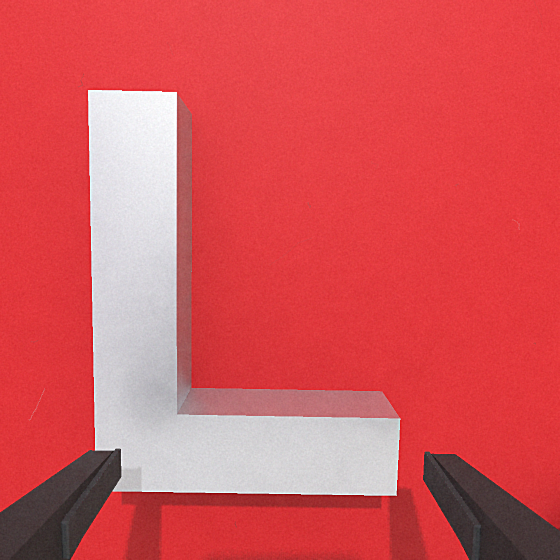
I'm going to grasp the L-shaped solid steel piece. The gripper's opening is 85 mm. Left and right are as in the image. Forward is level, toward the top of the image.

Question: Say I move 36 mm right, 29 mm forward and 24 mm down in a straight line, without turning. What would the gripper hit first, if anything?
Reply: Nothing
